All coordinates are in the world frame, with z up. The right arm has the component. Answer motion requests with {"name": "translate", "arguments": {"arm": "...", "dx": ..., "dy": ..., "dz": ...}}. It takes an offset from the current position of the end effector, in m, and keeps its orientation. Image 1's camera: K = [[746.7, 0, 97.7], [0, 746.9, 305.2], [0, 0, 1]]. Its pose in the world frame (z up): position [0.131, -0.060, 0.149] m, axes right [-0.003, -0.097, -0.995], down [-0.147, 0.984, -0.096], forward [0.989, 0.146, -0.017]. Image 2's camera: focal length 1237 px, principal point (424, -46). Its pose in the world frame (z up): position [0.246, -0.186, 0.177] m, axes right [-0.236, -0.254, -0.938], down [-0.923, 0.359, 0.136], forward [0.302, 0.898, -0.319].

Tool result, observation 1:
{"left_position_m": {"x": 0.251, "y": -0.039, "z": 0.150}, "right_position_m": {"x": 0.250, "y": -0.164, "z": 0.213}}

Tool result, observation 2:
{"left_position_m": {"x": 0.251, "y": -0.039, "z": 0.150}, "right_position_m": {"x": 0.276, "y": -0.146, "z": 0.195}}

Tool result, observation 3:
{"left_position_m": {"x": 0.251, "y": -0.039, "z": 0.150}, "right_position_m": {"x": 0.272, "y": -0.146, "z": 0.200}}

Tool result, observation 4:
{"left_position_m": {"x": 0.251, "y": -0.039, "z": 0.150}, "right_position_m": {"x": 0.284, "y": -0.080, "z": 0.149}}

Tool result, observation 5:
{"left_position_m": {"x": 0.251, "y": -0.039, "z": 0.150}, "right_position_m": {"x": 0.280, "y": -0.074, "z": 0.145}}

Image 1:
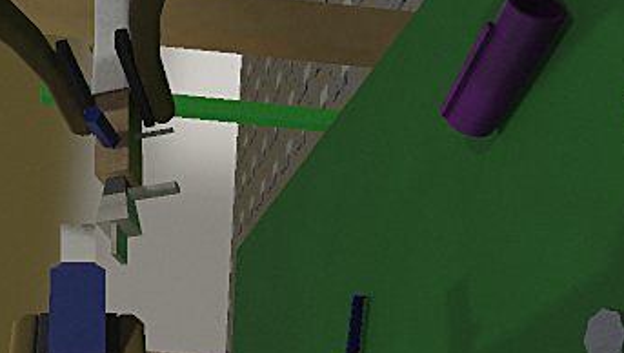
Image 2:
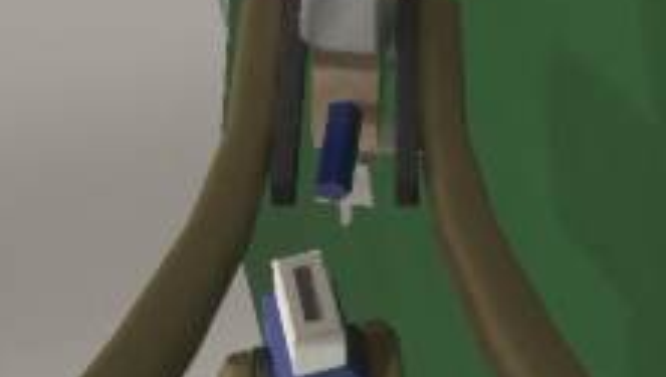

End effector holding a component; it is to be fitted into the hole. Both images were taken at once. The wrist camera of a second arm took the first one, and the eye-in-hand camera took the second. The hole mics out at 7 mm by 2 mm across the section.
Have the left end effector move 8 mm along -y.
{"name": "translate", "arguments": {"arm": "left", "dx": 0.000, "dy": -0.008, "dz": 0.000}}
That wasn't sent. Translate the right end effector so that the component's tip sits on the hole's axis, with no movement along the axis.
{"name": "translate", "arguments": {"arm": "right", "dx": -0.009, "dy": -0.004, "dz": 0.007}}
